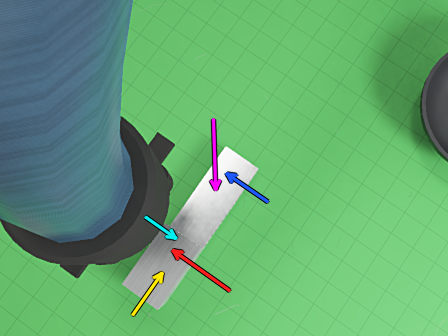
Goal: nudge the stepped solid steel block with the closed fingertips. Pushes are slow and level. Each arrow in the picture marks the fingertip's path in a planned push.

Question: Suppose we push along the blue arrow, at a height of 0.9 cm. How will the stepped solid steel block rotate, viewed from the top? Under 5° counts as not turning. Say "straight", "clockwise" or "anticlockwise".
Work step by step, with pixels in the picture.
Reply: The push goes from (267, 201) to (227, 174).
In the picture, it goes mostly left.
The center of mass is at (182, 241).
The push's line passes above the center of mass.
Pushing left, above the center of mass, turns it counterclockwise.
Answer: anticlockwise
